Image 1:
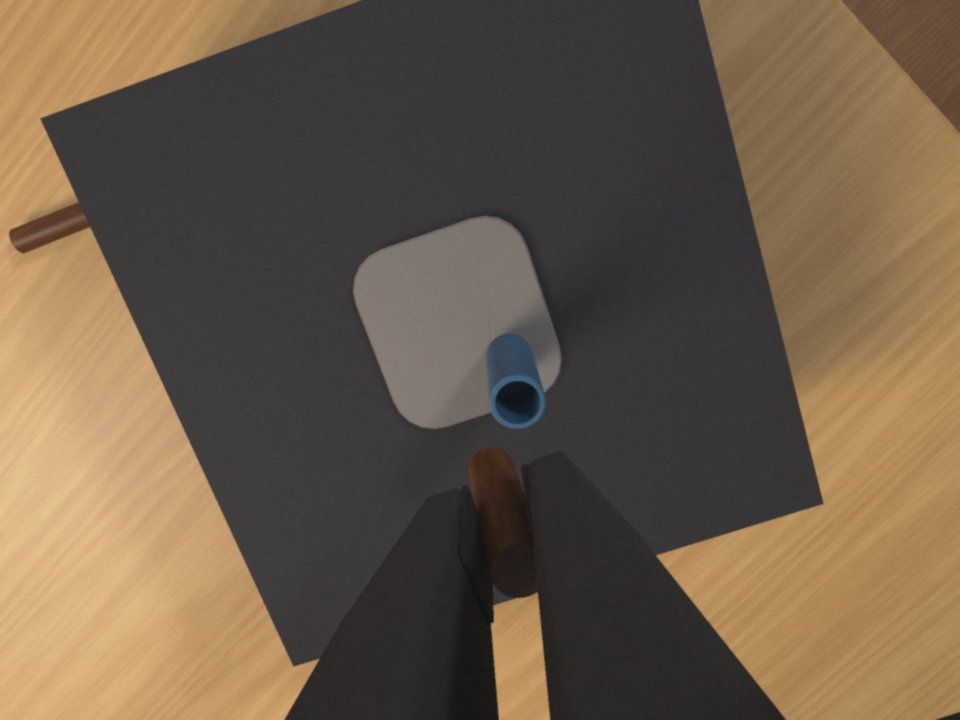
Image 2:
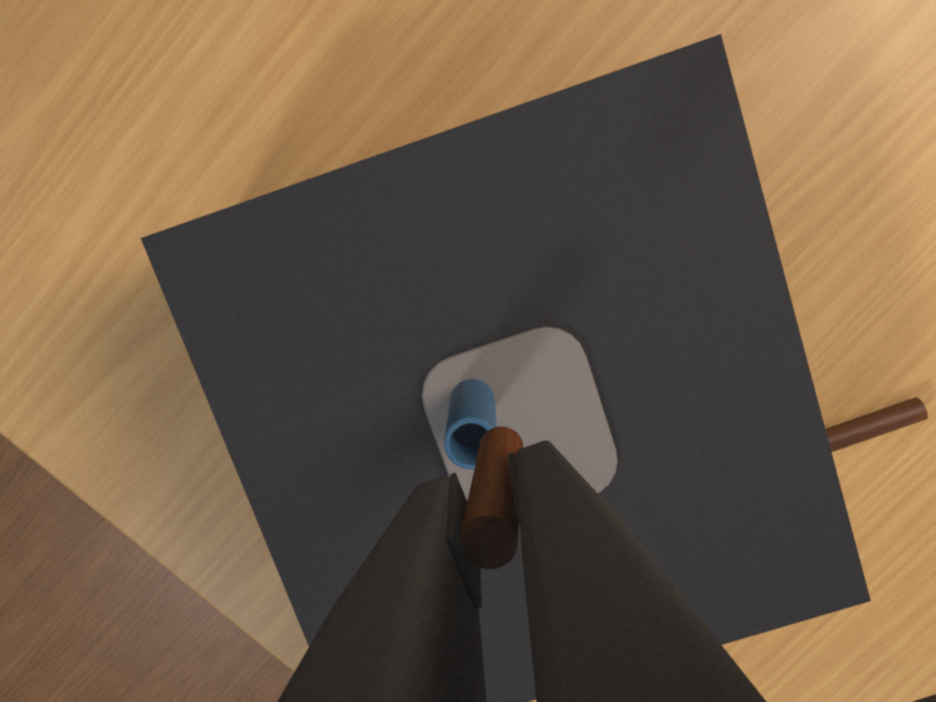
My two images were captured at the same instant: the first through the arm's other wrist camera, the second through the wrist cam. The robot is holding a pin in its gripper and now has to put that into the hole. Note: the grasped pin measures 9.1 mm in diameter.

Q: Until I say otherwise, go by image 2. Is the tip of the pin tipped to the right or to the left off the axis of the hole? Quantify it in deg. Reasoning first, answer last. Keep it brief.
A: Tip at (501, 447)
30 mm back along its center line: (493, 507)
If it were straight, that would be at (506, 502)
The difference has a component of 13.4 px to the left
At about 5.89 px/mm, that's 13.4 / 5.89 = 2.3 mm
Its tail end leans asin(2.3 / 30) = 4° that way, so its tip points to the right
So: right, 4°

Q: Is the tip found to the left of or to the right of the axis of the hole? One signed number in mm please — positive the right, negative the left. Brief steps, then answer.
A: Tip at (501, 447), hole at (471, 444)
Gap along the axis ≈ 22.3 mm
Pushed straight in, it lands at (499, 417)
Its miss has a component of 28.7 px to the right
Scale that way ≈ 4.28 px/mm
Offset = 28.7 / 4.28 = 6.7 mm
So: +6.7

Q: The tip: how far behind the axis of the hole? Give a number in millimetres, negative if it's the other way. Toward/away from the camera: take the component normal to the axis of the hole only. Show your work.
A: Image 2: tip at (501, 447), hole at (471, 444)
Image 1: tip at (491, 468), hole at (517, 402)
Let g be the gap along the axis, d the offset away from image 2's camera, and s the offset to the right in image 2
s ≈ 6.7 mm
In image 2 it looks 0.4 mm out along the axis: 0.31 g + 0.95 d - 0.05 s = 0.4
In image 1 it looks 12.1 mm out along the axis: 0.32 g - 0.94 d - 0.15 s = 12.1
Solving: g = 22.1 mm, d = -6.4 mm
So: -6.4

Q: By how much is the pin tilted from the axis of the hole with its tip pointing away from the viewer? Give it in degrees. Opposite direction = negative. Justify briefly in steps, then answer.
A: If it were straight, the pin would be seen about 18° from end-on
It's seen about 20° from end-on
Its tail end leans 20 - 18 = 2° away from the viewer, so its tip points toward the viewer
So: -2

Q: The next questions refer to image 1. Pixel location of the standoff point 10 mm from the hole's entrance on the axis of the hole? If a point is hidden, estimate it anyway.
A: (520, 417)

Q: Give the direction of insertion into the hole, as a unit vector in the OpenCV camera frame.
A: [-0.01, -0.27, 0.96]

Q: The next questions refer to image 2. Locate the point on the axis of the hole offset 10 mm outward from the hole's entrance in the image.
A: (470, 458)

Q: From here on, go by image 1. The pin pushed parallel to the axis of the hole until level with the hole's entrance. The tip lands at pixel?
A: (488, 430)

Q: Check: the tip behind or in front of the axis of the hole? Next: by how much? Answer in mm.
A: behind, 5.7 mm
